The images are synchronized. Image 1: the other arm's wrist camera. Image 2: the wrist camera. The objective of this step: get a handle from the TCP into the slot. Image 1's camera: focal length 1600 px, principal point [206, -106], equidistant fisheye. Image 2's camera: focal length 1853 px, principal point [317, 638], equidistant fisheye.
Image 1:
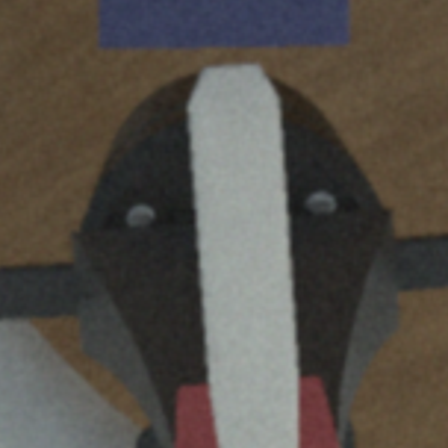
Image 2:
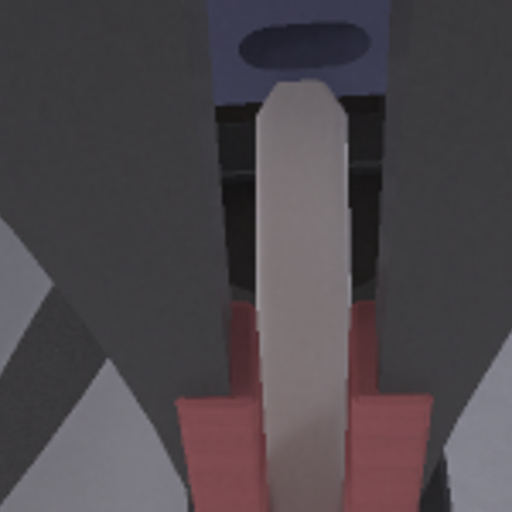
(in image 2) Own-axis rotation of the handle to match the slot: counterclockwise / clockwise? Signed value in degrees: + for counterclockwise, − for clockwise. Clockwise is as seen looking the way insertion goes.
1
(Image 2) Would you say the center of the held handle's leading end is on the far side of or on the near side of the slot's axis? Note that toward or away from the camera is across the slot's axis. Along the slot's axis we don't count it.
far side
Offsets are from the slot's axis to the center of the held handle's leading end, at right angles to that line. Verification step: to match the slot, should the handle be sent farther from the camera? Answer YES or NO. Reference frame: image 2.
NO
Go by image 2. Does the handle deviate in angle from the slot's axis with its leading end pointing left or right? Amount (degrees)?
right, 3 degrees
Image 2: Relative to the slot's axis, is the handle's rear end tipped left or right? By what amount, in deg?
left, 3 degrees
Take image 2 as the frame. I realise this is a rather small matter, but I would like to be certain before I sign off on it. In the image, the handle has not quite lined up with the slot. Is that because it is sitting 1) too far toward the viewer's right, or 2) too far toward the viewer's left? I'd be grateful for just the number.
2
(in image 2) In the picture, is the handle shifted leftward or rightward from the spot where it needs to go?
It's shifted leftward.
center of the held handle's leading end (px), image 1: [231, 65]
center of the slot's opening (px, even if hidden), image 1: [224, 40]
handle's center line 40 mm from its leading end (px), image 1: [256, 419]
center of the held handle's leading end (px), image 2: [300, 87]
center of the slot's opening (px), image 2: [304, 46]
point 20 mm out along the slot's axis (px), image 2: [318, 205]
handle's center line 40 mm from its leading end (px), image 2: [305, 421]
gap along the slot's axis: 2.4 mm
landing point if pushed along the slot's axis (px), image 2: [299, 69]
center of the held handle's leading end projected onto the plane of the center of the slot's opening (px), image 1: [230, 43]
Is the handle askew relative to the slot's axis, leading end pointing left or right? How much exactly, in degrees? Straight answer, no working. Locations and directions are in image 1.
left, 3 degrees
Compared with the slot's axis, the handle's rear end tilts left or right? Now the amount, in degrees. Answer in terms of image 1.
right, 3 degrees
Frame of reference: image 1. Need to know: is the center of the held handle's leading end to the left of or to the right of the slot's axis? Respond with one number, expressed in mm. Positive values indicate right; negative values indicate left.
0.7
